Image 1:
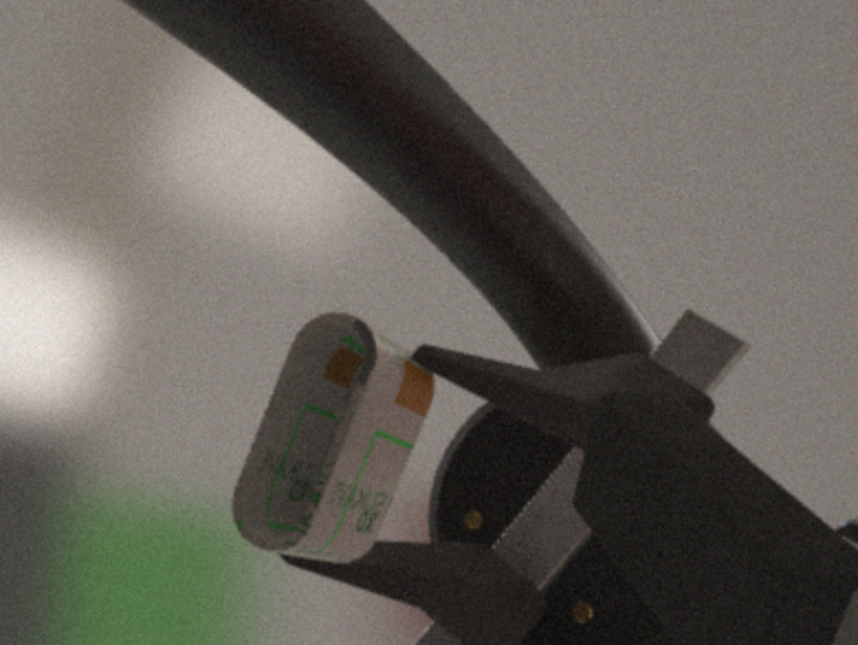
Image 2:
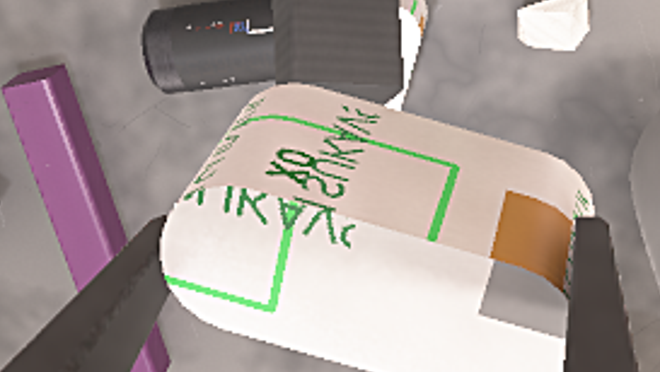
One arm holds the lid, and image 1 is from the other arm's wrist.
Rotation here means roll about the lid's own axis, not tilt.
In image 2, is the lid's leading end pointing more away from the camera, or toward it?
away

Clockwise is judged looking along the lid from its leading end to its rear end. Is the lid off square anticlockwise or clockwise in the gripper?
anticlockwise

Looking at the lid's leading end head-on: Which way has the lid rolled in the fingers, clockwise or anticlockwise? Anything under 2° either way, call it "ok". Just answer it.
anticlockwise

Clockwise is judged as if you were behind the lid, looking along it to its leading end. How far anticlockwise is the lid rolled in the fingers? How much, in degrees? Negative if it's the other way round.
-17
